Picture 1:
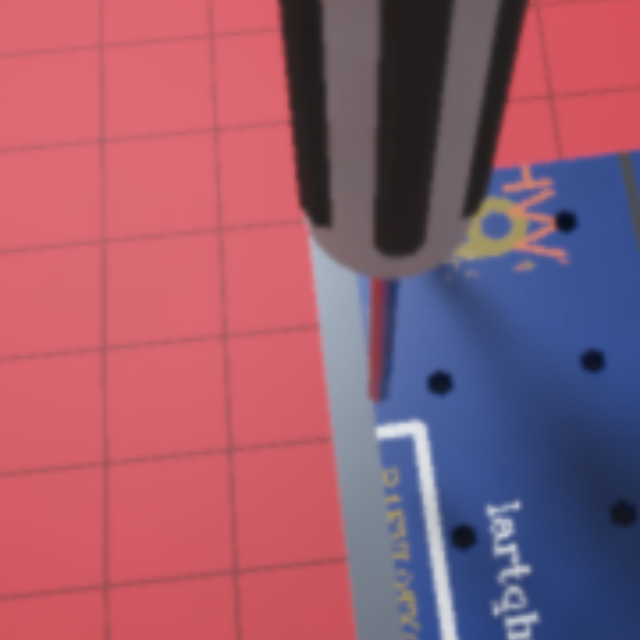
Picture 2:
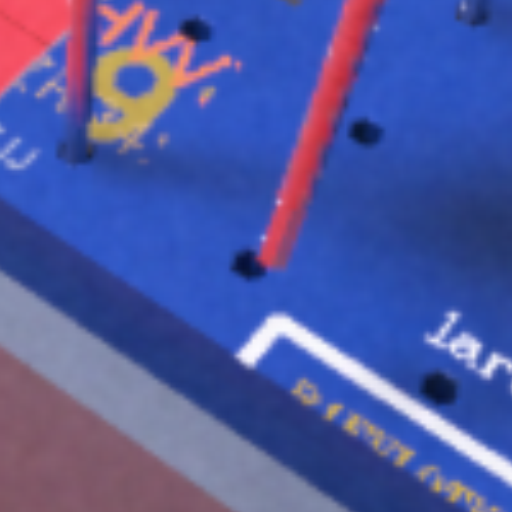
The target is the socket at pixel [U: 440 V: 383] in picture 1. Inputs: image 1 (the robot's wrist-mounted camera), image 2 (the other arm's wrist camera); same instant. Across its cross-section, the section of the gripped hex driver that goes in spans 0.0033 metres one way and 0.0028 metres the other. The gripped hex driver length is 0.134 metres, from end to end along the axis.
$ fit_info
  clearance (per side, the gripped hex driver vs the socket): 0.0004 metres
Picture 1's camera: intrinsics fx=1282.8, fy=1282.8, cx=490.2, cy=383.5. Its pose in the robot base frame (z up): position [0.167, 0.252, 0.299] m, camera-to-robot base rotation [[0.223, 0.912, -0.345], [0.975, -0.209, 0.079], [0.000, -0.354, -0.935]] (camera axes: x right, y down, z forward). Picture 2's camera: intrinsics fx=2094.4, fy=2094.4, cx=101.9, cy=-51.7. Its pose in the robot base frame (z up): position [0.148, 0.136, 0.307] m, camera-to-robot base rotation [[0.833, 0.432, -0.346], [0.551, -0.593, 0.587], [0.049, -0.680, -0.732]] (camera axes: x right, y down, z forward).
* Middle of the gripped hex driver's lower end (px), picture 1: (378, 393)
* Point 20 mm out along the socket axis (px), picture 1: (435, 332)
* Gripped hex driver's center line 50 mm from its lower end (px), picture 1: (386, 247)
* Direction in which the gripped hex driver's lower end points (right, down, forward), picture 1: [-0.10, 0.30, 0.95]
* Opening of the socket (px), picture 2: (250, 263)
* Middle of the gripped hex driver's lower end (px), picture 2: (273, 258)
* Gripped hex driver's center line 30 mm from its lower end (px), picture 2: (343, 62)
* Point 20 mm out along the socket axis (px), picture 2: (270, 153)
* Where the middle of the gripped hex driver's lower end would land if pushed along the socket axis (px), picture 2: (255, 352)
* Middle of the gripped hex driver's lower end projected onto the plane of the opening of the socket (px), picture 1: (388, 433)

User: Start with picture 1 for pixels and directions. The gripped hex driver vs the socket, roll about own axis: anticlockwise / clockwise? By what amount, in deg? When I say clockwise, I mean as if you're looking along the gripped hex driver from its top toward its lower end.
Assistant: Hard to tell from this view: probably between 39° clockwise and 2° anticlockwise. A closer look or another angle would help.

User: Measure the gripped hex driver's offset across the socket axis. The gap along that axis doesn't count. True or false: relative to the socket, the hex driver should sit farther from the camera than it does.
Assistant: True

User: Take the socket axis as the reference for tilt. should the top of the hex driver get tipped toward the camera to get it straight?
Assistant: no

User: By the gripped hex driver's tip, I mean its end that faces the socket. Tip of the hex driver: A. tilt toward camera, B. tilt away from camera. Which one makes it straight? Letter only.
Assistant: A
